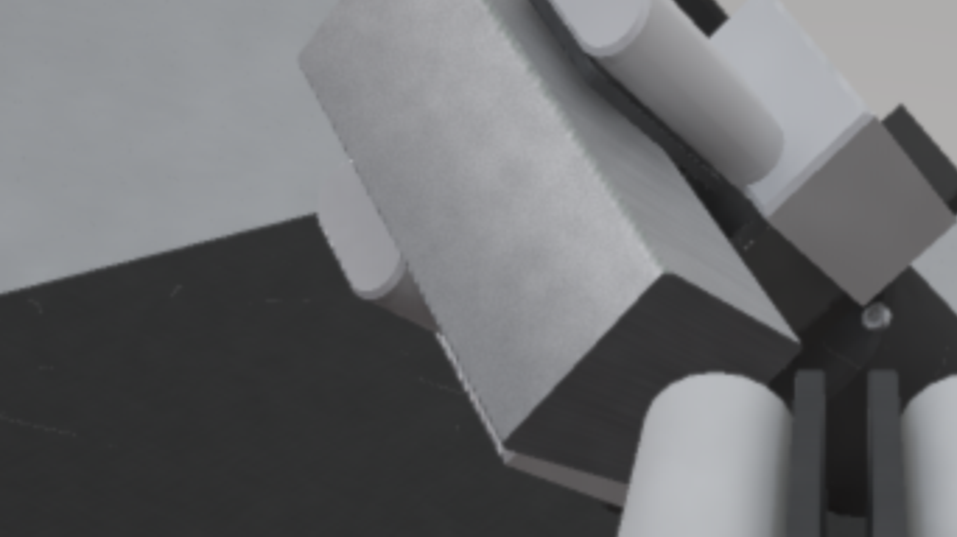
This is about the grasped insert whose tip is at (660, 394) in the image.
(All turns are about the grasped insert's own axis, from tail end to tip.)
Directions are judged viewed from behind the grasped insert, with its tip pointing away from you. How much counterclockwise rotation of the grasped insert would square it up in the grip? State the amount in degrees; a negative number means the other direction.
4.5
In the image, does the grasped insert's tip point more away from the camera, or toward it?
Toward
